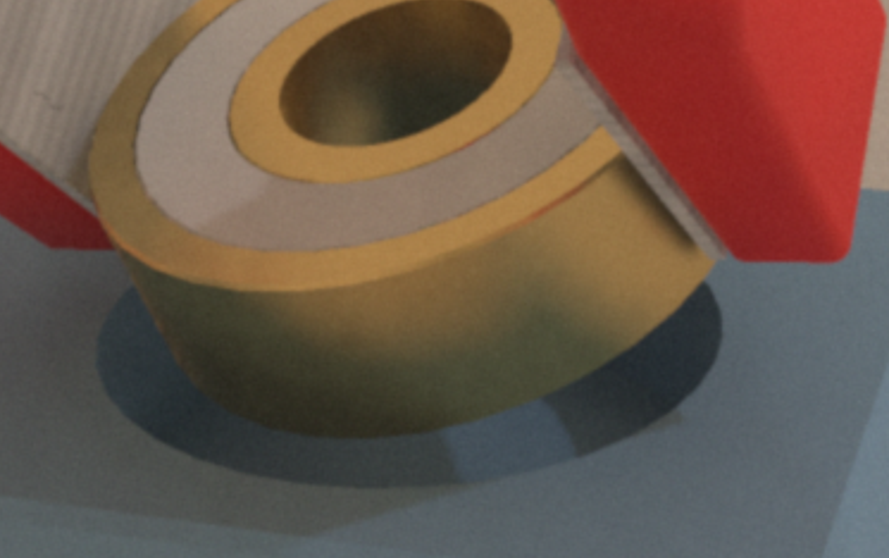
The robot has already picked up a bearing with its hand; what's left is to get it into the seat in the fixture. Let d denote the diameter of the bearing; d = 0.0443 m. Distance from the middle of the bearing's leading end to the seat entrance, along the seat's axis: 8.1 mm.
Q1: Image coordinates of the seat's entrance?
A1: (416,325)
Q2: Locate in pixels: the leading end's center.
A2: (457,217)
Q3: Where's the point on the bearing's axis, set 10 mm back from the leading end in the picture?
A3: (413,111)
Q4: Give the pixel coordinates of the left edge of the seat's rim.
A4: (97,339)
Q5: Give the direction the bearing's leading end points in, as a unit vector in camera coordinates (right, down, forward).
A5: [0.19, 0.75, 0.63]
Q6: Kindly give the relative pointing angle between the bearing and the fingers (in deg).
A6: 23
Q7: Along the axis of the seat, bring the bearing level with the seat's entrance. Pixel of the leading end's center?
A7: (460,314)
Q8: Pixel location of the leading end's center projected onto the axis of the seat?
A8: (412,226)
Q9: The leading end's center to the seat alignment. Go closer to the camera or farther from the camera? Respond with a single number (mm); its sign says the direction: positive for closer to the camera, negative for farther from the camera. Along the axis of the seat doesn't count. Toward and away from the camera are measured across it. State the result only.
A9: 1
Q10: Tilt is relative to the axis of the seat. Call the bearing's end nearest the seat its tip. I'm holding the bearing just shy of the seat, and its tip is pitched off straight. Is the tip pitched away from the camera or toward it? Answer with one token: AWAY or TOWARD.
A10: AWAY
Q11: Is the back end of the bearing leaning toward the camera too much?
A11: Yes
